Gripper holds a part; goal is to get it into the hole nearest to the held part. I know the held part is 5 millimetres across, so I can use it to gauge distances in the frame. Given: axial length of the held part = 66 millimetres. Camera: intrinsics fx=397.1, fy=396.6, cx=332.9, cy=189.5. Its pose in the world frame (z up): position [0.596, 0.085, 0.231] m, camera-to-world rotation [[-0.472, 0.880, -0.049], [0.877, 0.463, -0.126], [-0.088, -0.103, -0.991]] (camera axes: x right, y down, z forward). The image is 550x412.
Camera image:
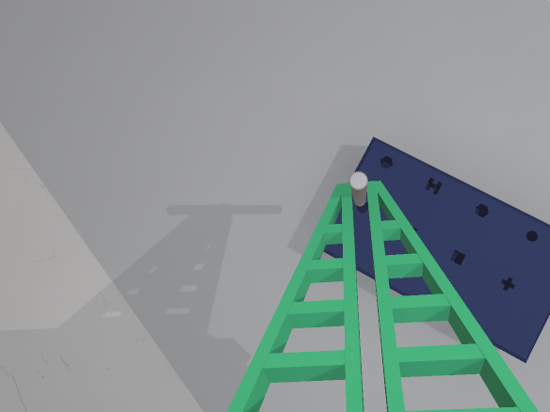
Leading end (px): (359, 200)
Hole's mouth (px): (362, 207)
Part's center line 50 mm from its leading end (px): (358, 187)
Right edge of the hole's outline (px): (368, 207)
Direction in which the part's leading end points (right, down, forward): [0.07, 0.11, 0.99]
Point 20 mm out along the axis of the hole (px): (361, 204)
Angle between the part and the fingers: 49 deg
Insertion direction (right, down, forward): [0.09, 0.10, 0.99]
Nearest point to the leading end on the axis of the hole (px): (361, 202)
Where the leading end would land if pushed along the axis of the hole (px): (361, 205)

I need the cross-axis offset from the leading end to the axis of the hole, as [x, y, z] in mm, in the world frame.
[0.4, 0.9, 0.0]

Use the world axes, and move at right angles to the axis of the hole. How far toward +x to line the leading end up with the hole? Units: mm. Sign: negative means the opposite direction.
0

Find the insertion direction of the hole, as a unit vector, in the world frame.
[0.00, 0.00, -1.00]

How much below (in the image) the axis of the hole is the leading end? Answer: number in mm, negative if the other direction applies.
-1

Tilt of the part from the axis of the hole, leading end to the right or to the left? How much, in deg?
Left, 1 deg
